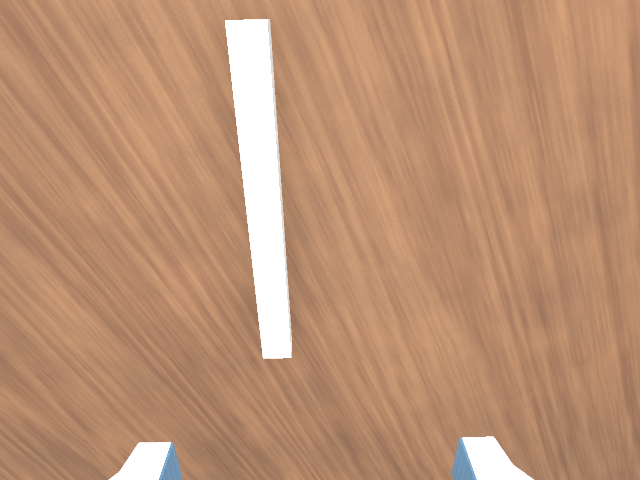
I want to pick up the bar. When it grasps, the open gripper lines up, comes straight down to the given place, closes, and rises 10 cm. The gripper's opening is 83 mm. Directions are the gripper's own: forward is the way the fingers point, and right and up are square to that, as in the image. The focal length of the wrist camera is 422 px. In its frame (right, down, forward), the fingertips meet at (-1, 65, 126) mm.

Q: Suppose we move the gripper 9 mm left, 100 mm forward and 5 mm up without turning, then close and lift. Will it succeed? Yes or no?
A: No
